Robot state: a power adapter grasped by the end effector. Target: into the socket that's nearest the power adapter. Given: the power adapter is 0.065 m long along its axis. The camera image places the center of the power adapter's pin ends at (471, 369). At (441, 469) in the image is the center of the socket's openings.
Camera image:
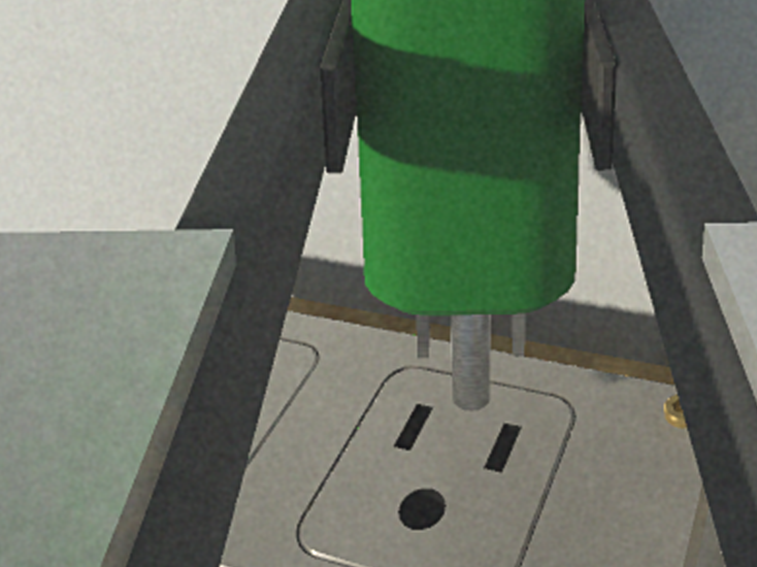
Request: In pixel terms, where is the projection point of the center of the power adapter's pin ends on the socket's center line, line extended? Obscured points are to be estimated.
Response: (434, 433)
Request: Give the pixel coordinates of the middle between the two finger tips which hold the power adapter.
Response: (468, 35)
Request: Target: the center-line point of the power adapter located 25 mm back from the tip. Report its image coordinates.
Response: (469, 202)
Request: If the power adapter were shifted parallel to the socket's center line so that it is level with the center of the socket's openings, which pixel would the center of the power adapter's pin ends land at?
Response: (477, 404)
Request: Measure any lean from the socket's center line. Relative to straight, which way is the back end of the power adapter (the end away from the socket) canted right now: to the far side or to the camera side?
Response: Far side
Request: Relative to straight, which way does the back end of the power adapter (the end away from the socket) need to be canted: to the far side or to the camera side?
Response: Camera side
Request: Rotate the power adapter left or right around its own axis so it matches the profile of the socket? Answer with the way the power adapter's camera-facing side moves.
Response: left
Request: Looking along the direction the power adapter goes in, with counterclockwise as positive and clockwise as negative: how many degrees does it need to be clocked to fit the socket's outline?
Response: -23°
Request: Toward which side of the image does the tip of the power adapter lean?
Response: Left
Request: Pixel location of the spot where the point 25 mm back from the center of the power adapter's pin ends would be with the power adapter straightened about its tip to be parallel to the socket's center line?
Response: (443, 215)
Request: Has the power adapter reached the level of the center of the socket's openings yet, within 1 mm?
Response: no
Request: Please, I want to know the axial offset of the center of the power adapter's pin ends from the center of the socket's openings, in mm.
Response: 6.2
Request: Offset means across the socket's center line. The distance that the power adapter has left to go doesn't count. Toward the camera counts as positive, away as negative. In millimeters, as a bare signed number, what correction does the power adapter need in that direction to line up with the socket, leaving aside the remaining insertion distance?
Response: 8.9
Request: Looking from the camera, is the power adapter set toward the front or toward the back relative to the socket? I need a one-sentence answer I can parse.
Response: It is set toward the back.
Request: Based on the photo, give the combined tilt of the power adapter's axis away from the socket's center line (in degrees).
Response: 9
